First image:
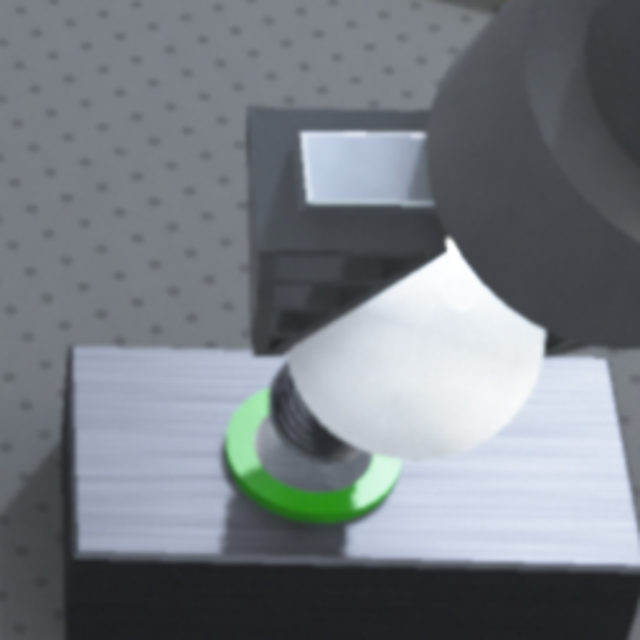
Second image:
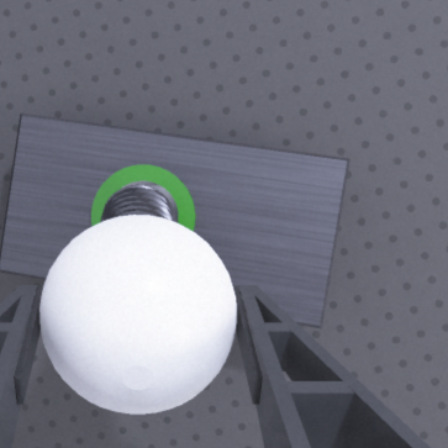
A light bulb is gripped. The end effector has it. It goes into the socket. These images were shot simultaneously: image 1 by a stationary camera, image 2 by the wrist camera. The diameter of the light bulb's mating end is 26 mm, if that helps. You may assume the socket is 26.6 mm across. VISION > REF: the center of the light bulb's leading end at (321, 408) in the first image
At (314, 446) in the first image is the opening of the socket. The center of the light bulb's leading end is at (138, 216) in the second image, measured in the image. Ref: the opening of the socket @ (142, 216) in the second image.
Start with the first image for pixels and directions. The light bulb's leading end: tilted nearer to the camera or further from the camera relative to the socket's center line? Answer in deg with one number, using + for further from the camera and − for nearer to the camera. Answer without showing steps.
+23
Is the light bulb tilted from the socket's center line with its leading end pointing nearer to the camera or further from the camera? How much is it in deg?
Further, 23 degrees
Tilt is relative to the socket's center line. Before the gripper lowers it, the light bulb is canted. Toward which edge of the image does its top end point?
Right
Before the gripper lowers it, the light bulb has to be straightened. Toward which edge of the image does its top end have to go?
Left
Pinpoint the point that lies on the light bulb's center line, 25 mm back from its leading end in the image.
(359, 376)
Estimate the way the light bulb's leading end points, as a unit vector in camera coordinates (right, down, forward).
[-0.19, 0.30, 0.94]
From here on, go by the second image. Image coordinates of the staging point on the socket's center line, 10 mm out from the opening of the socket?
(138, 216)
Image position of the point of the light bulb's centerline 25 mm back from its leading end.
(138, 252)
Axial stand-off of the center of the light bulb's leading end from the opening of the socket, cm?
1.3 cm
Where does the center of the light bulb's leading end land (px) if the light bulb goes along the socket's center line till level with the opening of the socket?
(142, 216)
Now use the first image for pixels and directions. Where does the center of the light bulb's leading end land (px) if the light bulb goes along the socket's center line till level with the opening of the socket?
(314, 446)
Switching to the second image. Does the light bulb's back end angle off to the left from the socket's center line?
No
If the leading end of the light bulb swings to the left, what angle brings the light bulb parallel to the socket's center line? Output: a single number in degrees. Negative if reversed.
-7
